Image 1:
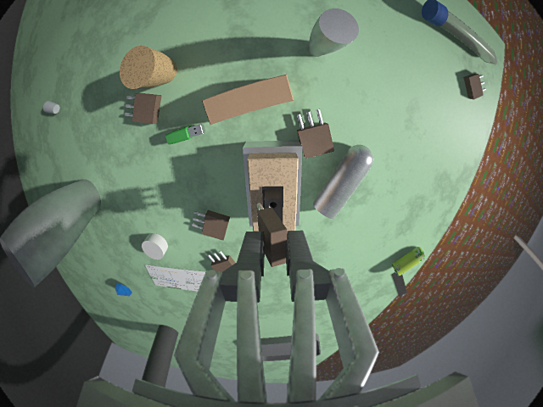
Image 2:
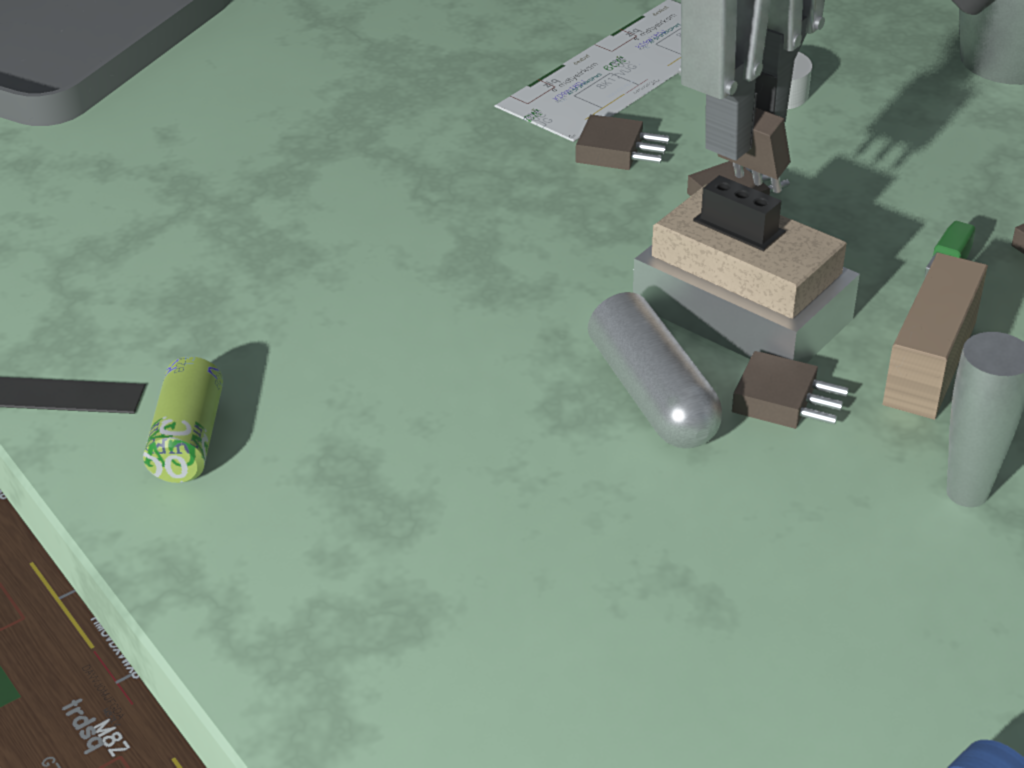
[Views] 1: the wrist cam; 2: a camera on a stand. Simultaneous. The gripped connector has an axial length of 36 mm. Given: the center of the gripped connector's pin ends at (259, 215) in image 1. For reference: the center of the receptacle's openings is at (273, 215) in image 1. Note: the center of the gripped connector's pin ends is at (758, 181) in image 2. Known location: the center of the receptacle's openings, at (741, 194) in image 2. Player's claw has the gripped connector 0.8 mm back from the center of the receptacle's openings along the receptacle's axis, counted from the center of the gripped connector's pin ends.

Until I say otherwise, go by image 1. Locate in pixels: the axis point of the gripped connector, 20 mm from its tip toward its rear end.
(269, 232)

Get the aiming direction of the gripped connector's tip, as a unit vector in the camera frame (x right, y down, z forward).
[-0.34, -0.46, 0.82]

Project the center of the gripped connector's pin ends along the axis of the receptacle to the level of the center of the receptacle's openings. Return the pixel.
(259, 214)

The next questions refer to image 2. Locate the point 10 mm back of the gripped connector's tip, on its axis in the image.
(755, 163)

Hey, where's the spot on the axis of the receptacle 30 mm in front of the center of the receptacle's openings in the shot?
(748, 122)

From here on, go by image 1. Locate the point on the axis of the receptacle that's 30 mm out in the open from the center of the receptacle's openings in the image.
(273, 245)

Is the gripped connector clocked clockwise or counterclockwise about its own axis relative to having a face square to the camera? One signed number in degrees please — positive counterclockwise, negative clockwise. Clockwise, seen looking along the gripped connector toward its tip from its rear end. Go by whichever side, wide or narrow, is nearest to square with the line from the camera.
-21

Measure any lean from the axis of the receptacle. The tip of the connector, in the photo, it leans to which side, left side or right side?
left

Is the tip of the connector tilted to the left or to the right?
The tip is tilted to the left.

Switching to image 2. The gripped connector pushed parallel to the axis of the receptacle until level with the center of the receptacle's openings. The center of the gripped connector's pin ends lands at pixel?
(758, 183)

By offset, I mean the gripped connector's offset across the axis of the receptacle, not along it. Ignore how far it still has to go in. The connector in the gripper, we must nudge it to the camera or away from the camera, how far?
To the camera, 7 mm.

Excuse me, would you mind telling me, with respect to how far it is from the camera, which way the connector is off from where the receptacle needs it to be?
Too far from the camera

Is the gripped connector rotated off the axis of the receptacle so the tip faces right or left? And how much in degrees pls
Right, 10°

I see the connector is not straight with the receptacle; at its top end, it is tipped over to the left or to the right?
It is tipped to the left.
